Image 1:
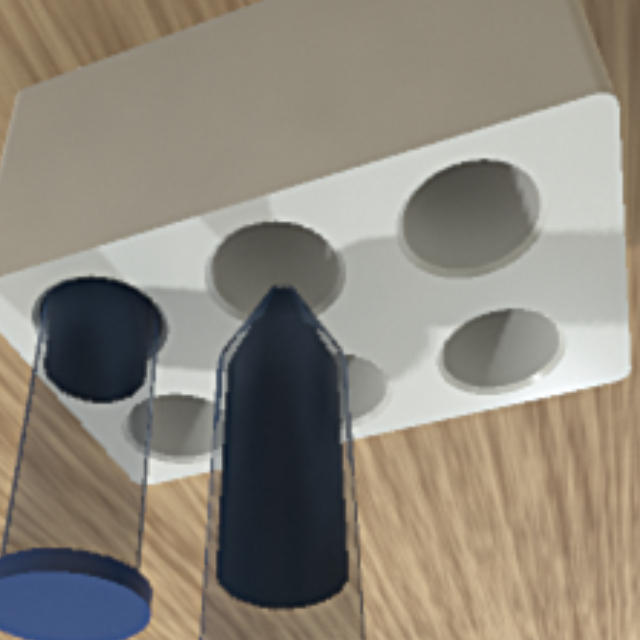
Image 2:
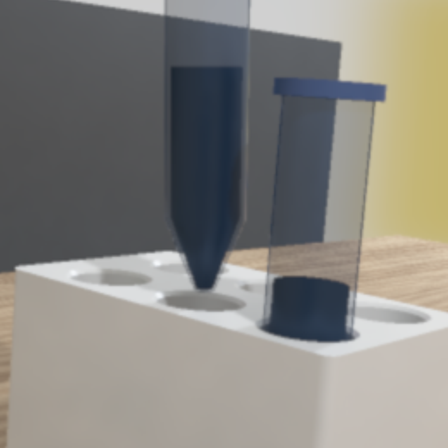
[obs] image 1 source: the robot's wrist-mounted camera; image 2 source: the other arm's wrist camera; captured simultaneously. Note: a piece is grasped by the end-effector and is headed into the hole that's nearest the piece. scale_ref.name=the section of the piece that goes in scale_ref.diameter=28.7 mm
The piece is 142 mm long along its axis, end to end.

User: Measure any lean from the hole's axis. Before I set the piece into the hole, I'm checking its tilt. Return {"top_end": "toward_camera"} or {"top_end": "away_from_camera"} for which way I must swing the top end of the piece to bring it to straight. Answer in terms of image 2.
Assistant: {"top_end": "away_from_camera"}
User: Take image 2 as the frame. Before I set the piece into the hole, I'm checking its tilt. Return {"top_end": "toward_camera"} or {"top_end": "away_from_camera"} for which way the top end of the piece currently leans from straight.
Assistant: {"top_end": "toward_camera"}
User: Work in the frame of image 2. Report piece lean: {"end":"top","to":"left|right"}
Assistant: {"end":"top","to":"left"}
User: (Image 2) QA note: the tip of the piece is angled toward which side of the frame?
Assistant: Right
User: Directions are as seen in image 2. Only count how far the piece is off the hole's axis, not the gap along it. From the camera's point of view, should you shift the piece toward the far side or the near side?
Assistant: The near side
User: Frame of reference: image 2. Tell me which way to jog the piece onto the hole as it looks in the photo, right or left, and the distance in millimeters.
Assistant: Left, 1.6 millimeters
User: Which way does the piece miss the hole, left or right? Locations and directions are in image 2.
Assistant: right
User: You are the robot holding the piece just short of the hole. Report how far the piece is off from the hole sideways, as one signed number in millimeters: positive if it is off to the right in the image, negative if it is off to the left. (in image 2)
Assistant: +1.6 mm
